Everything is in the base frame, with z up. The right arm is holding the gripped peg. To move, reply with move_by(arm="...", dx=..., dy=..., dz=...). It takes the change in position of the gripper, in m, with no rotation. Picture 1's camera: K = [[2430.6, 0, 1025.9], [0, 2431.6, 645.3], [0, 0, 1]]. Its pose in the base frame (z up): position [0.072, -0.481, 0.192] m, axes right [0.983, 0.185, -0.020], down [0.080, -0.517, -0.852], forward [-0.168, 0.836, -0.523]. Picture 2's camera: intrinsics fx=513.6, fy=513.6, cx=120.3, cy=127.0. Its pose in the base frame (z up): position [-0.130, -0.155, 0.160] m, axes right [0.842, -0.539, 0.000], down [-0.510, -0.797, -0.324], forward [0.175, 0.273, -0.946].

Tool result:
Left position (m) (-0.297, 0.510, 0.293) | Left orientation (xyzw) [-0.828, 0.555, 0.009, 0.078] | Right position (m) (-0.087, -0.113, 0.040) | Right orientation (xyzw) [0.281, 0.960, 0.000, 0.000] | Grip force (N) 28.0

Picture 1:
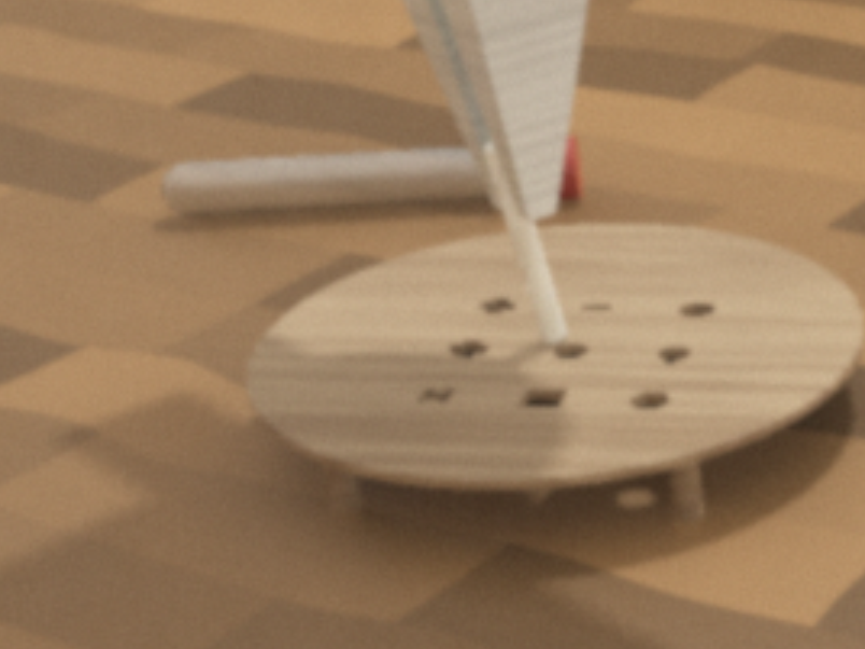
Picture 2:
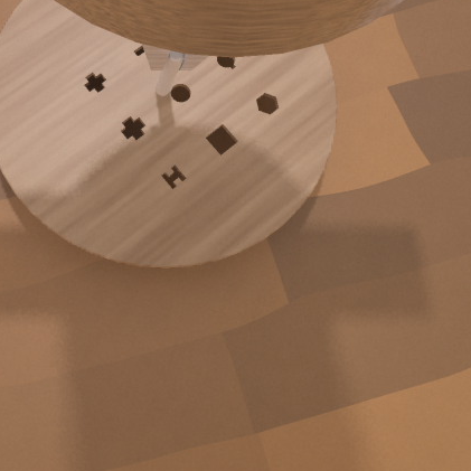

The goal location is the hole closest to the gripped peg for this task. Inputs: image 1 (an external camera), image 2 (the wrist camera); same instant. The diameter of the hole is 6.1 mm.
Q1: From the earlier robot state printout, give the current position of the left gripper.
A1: (-0.297, 0.510, 0.293)

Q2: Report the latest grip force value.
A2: 28.0 N
